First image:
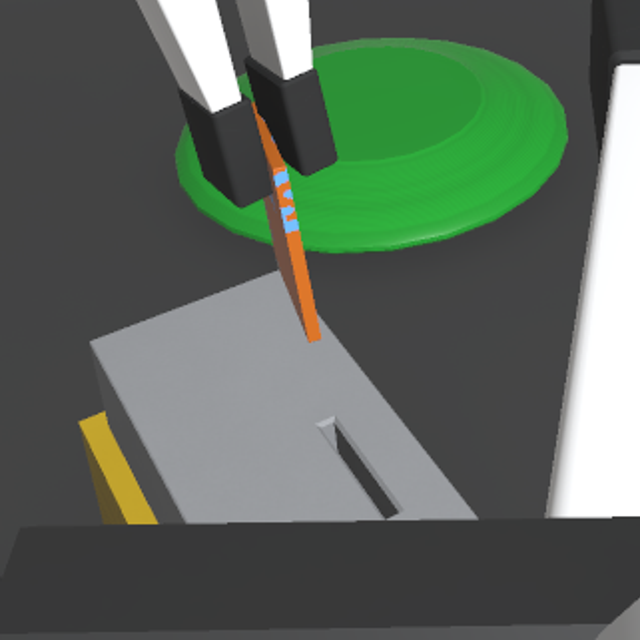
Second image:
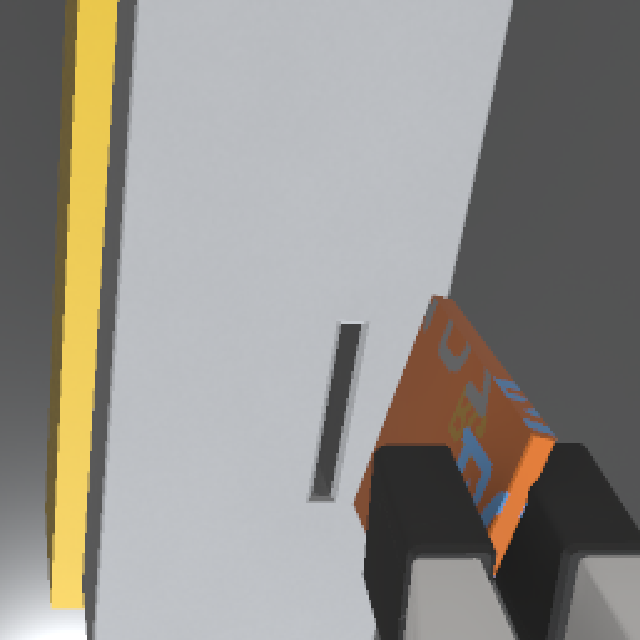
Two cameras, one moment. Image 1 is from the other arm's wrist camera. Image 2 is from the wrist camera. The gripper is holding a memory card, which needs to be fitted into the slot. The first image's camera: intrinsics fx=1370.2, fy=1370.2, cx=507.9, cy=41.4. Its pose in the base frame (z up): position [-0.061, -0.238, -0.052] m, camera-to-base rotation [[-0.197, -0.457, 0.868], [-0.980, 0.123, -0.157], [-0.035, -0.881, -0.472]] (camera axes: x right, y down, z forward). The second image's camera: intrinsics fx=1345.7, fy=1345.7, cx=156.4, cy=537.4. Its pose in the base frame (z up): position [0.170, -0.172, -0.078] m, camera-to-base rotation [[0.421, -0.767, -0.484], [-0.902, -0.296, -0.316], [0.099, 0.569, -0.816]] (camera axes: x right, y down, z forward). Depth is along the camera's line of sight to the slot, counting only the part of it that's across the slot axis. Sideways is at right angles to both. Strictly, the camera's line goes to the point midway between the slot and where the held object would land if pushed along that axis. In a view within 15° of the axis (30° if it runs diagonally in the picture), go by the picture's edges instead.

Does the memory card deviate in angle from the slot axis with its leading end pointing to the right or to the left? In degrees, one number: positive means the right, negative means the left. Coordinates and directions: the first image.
4
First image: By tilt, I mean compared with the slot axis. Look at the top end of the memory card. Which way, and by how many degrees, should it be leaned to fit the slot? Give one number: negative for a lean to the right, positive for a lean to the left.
-4°
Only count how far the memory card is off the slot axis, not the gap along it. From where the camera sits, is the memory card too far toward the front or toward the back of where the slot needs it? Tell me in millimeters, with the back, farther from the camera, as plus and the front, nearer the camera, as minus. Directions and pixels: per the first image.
+14.0 mm
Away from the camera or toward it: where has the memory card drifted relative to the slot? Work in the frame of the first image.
Away from it
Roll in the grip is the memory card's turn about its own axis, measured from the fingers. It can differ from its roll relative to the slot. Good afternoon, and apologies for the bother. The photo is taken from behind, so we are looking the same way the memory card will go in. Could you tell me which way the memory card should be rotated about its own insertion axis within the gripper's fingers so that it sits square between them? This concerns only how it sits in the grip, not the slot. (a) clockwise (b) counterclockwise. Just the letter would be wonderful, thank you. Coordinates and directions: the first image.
b
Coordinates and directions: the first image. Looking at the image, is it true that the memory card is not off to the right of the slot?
Yes
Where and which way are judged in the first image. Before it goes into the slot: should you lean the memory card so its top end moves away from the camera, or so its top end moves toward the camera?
toward
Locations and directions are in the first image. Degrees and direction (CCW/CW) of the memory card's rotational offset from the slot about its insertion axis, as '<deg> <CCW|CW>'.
11 CW
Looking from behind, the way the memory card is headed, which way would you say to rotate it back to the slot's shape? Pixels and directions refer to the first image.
Counterclockwise.
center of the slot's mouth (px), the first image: [358, 465]
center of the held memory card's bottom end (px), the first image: [298, 302]
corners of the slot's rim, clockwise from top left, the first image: [320, 425], [333, 419], [398, 509], [384, 516]
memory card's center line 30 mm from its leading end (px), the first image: [265, 145]
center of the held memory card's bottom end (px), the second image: [400, 404]
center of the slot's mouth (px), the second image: [336, 415]
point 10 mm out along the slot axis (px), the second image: [354, 457]
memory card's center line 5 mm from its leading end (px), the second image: [411, 425]
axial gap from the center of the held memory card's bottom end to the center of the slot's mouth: 24.7 mm
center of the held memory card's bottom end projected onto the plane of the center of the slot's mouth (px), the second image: [348, 302]
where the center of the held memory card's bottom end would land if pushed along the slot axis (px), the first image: [314, 414]
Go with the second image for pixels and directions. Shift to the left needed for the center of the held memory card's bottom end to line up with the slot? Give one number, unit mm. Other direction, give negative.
6.9
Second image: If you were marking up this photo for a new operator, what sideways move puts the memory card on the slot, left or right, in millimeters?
Left, 6.9 mm
